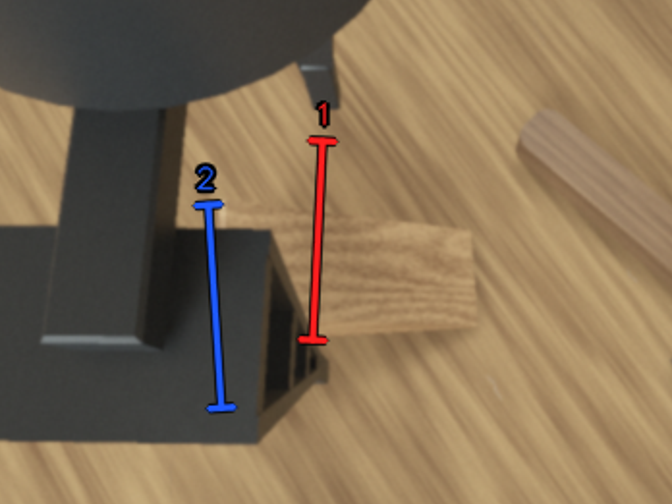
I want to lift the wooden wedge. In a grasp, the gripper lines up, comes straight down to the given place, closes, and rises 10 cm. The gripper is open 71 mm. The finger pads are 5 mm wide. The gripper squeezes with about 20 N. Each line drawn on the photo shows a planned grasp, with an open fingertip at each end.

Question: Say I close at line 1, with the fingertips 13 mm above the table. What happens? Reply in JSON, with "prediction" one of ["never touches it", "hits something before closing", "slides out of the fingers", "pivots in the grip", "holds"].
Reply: {"prediction": "holds"}
